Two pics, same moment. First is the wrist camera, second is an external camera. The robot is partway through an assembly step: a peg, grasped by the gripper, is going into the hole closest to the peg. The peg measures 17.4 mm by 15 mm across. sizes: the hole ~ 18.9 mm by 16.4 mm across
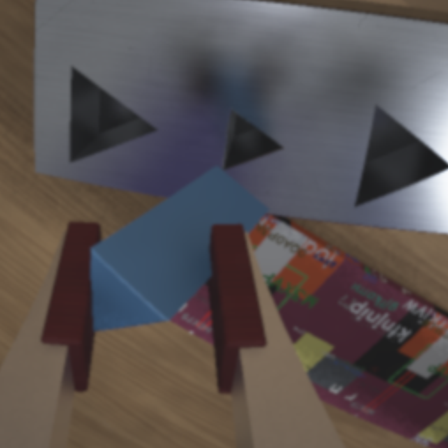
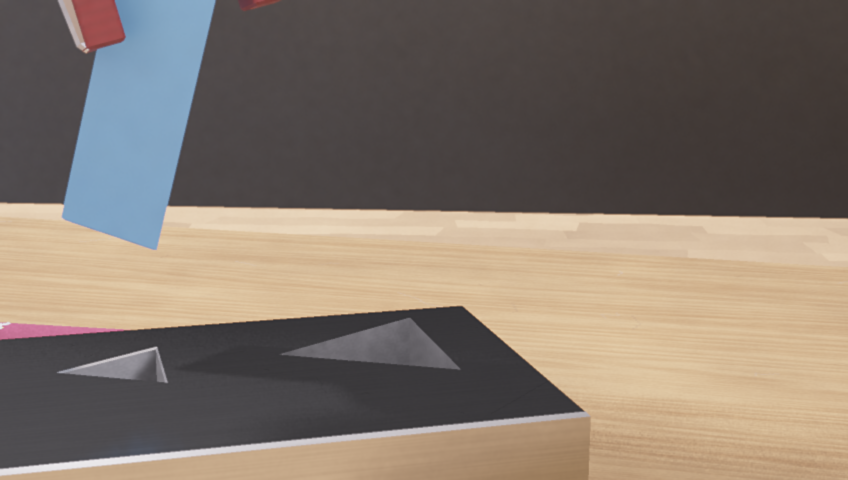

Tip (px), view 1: (232,200)
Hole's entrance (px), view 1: (245,142)
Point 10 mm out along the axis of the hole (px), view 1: (242,156)
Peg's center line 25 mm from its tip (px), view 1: (192,236)
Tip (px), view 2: (121,229)
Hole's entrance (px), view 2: (127,366)
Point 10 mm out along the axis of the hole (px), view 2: (124,309)
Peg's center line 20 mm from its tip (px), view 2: (146,116)
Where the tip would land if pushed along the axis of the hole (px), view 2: (126,353)
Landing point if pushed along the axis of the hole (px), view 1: (240,166)

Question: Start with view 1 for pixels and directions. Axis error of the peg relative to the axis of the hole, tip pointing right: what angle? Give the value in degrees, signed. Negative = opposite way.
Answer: 15

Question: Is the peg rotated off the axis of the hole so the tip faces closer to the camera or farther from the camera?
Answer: Farther

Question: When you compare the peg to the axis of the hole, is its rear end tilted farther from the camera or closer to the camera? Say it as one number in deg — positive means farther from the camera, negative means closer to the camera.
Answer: -5

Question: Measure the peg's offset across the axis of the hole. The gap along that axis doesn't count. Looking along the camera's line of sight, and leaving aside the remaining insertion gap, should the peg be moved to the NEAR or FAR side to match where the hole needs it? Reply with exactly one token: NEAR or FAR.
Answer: NEAR

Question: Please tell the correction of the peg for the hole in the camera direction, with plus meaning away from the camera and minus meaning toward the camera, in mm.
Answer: -7 mm
